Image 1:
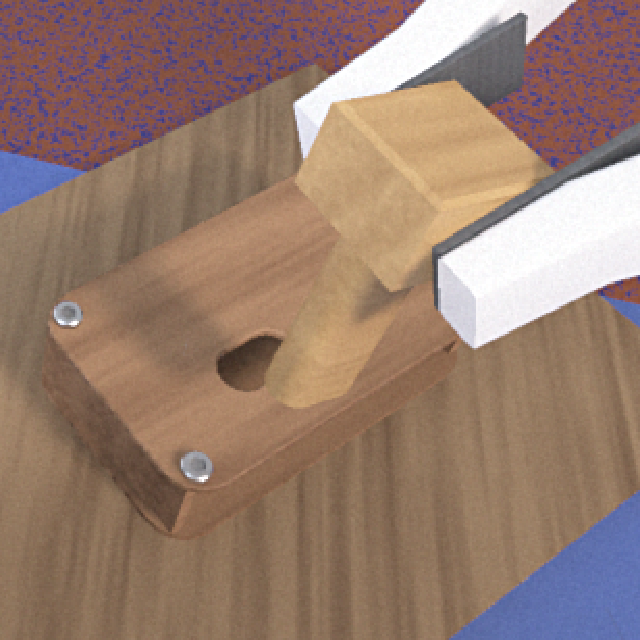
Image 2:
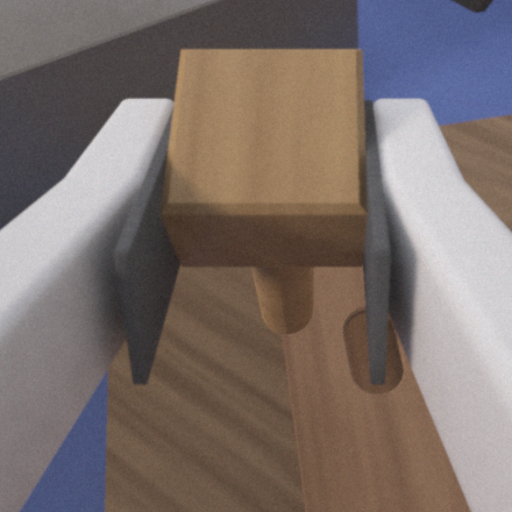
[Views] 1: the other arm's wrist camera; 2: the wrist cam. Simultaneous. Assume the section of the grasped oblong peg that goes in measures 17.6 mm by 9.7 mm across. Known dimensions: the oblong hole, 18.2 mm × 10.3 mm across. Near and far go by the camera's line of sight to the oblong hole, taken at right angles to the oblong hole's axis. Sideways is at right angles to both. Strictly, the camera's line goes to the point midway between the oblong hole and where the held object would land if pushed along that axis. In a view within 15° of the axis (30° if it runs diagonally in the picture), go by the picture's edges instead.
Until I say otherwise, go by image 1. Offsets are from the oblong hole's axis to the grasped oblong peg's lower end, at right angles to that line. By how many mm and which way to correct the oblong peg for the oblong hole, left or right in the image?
10.1 mm left
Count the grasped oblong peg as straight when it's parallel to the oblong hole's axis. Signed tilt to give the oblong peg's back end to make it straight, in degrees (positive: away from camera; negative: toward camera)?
-9°
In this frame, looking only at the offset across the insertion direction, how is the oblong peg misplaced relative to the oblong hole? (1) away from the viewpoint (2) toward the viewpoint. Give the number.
2
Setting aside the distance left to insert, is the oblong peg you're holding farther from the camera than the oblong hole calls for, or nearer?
Nearer
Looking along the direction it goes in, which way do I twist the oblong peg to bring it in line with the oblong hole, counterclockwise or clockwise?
Twist it 10° counterclockwise.
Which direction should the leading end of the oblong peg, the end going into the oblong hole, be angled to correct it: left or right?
right
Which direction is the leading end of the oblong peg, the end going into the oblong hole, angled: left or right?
left
